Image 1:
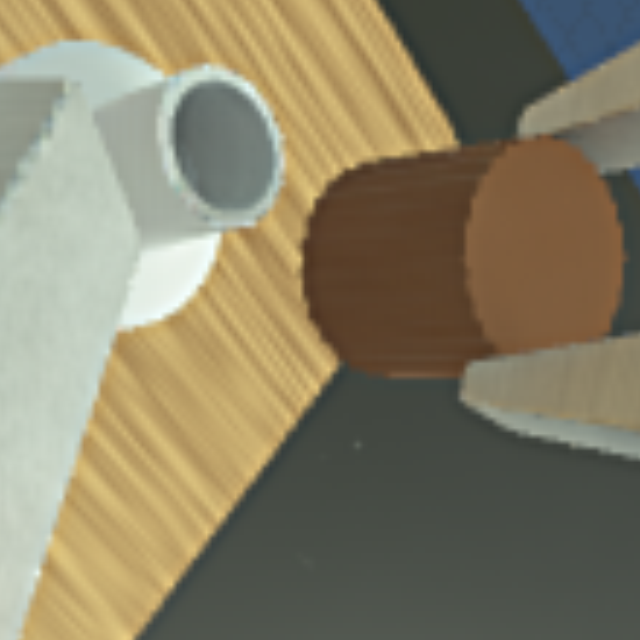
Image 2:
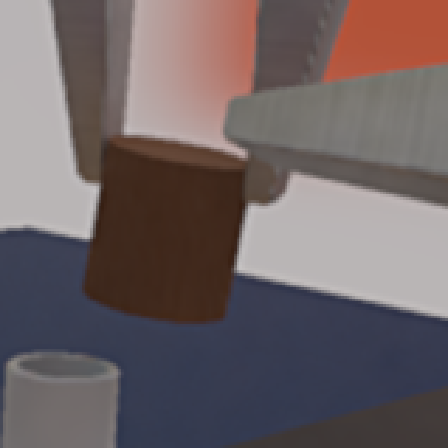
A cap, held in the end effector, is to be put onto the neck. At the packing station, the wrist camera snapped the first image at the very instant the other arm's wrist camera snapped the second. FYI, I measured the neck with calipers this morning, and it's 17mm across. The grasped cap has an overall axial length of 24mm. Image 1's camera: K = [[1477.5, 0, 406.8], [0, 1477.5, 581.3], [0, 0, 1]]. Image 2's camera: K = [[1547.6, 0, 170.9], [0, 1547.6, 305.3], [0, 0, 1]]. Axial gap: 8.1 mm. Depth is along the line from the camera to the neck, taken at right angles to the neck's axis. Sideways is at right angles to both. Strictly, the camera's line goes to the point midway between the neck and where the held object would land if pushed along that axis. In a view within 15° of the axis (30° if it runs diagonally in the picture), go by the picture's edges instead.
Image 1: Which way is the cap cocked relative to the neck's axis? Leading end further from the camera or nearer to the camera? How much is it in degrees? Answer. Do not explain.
4.3° further

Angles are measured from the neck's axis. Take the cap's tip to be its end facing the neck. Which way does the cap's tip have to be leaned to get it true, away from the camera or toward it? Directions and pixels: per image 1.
Toward

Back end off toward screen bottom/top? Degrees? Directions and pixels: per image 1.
Toward screen bottom, 4.8°

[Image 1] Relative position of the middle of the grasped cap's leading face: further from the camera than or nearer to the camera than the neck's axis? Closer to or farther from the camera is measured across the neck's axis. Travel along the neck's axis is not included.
further

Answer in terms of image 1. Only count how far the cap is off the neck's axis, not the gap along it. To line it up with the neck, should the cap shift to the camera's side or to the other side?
the camera's side
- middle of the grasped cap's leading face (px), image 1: (382, 270)
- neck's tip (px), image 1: (225, 146)
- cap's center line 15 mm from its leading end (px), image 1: (479, 263)
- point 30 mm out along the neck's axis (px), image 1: (428, 79)
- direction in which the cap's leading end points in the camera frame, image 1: [-0.68, -0.10, 0.73]
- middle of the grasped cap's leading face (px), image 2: (154, 301)
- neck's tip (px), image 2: (63, 366)
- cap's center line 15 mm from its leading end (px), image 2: (171, 210)
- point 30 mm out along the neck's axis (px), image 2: (76, 168)
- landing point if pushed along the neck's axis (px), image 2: (150, 351)
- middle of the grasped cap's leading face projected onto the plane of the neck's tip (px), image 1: (332, 280)

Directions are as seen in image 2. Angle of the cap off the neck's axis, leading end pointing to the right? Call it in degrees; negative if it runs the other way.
-5.8

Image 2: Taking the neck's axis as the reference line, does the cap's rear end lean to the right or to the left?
right
